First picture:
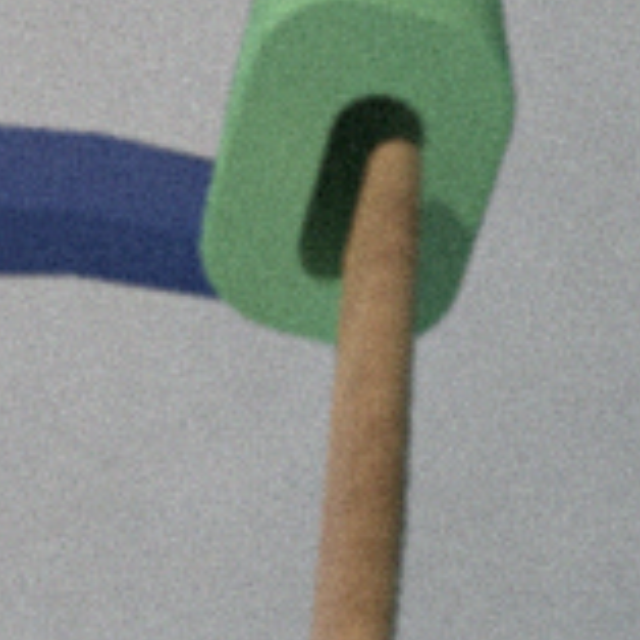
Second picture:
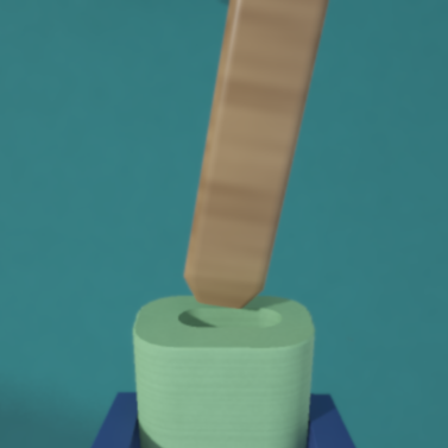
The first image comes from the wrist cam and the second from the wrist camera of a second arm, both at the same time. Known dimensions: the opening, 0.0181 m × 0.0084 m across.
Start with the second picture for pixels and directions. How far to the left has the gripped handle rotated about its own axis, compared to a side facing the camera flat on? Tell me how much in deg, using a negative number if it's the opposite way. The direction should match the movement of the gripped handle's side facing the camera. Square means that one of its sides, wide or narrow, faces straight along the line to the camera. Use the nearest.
-6
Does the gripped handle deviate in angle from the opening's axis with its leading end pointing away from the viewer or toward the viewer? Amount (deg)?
1° toward
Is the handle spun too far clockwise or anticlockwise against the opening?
anticlockwise
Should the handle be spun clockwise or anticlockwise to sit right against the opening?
clockwise
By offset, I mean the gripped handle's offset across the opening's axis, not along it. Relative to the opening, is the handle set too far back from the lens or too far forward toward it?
Too far back from the lens, 2 mm.
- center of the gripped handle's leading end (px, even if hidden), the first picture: (385, 190)
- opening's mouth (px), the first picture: (361, 195)
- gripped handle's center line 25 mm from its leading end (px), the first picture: (372, 364)
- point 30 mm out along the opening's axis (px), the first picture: (356, 346)
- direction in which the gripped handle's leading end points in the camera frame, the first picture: [0.11, -0.66, 0.75]
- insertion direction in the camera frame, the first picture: [0.09, -0.51, 0.85]
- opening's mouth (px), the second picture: (229, 317)
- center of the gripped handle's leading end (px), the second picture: (219, 303)
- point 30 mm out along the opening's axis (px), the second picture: (231, 138)
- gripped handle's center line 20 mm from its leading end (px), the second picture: (242, 190)
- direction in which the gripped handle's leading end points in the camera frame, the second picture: [-0.16, 0.88, 0.44]
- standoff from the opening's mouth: 0.002 m
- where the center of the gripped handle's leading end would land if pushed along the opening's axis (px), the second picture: (219, 313)
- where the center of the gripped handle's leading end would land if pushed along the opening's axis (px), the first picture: (385, 181)
